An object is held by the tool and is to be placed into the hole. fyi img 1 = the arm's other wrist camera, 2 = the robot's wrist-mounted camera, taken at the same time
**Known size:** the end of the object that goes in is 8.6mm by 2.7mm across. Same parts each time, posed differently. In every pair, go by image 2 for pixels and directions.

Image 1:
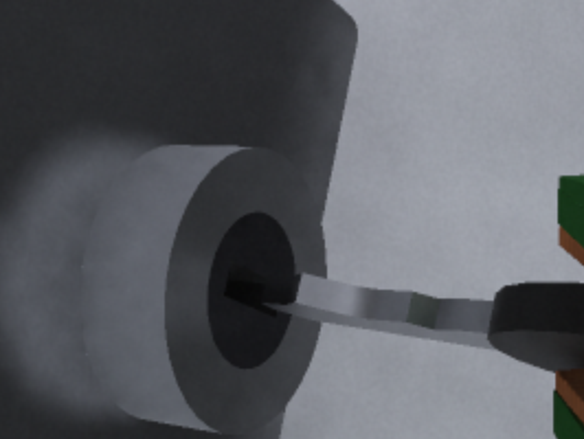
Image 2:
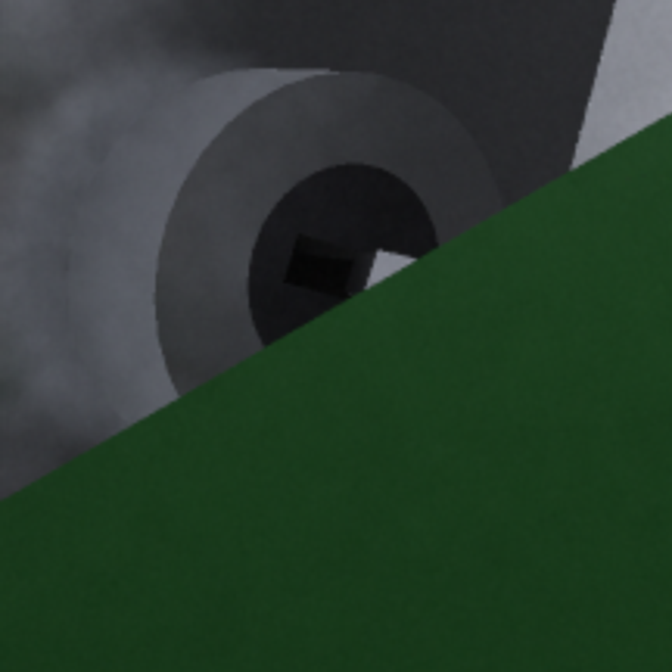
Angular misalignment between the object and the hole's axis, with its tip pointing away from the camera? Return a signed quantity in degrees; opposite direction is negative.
-4

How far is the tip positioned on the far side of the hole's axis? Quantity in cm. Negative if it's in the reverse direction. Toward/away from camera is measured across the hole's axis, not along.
-0.02
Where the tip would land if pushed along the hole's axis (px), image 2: [346, 274]

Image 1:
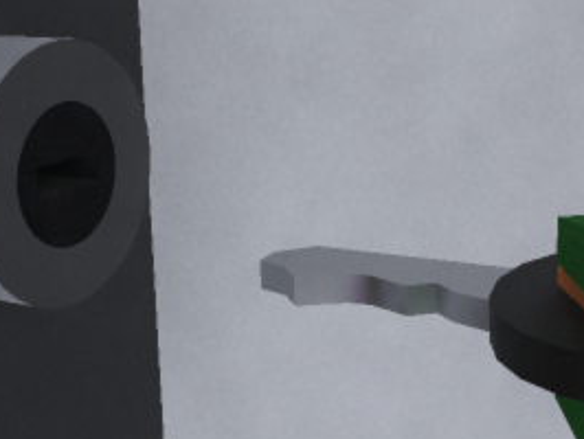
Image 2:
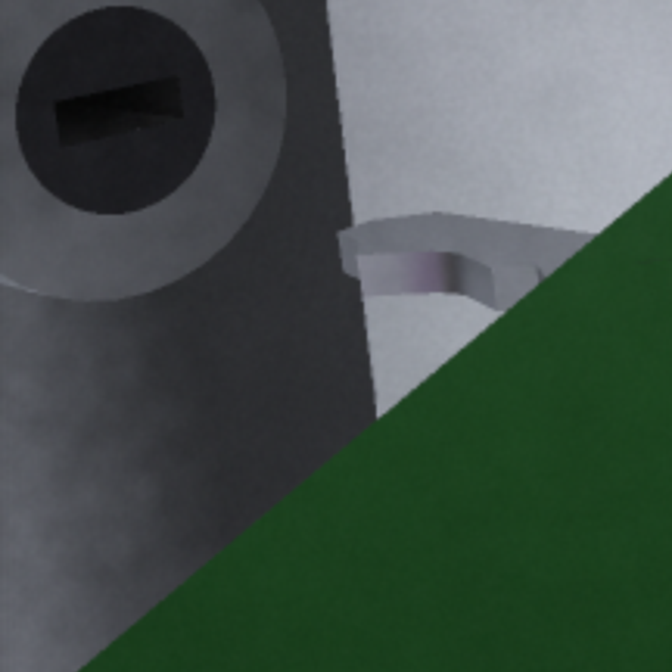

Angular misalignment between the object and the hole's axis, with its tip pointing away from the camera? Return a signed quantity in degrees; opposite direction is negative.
-2

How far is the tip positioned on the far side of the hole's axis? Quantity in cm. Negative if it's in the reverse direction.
0.36
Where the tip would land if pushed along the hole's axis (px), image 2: [148, 205]

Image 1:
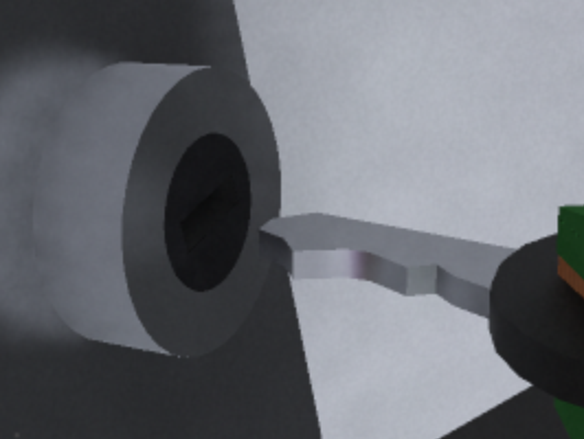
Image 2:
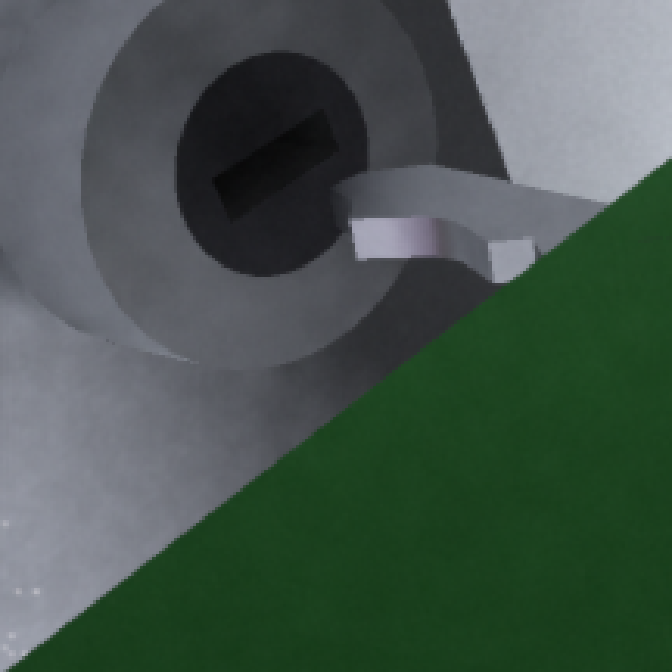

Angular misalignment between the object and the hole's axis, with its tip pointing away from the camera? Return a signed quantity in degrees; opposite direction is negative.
-3

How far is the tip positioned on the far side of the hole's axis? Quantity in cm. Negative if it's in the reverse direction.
0.15
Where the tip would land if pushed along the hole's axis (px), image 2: [291, 190]
